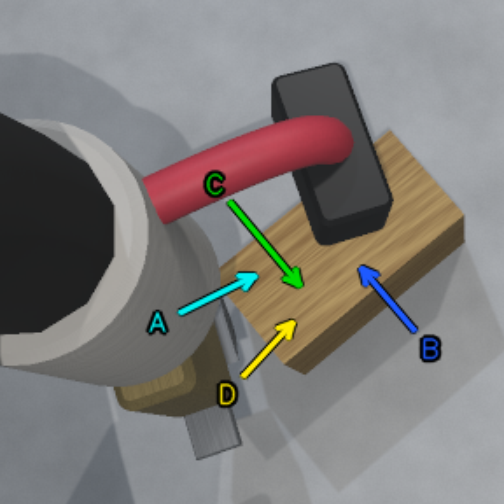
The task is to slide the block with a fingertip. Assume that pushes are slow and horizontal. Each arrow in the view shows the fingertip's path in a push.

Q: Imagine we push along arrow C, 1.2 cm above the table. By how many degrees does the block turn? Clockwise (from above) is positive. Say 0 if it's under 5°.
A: -35
